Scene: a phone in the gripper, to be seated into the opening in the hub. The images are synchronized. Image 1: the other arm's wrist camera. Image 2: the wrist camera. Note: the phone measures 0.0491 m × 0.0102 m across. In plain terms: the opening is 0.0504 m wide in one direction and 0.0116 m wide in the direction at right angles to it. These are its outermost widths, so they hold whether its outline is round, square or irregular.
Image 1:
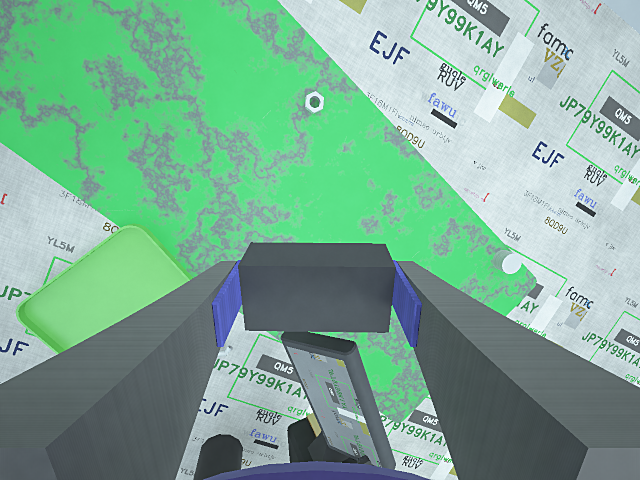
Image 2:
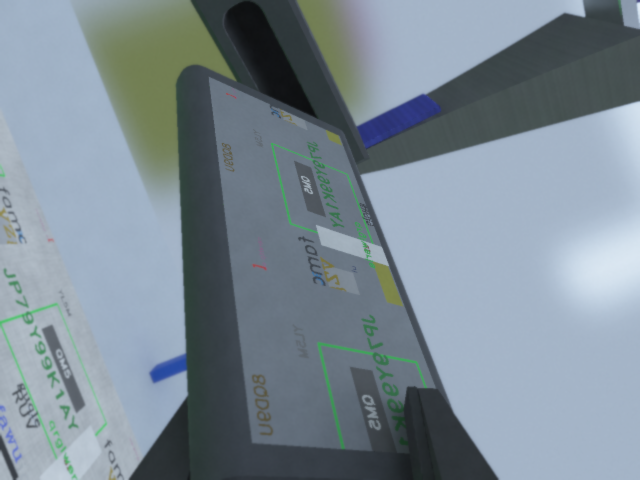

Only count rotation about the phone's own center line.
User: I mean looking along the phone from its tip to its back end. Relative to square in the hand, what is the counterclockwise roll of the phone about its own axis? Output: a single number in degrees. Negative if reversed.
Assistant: 33

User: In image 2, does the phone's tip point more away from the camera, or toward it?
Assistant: away

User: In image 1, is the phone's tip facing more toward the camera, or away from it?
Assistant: toward
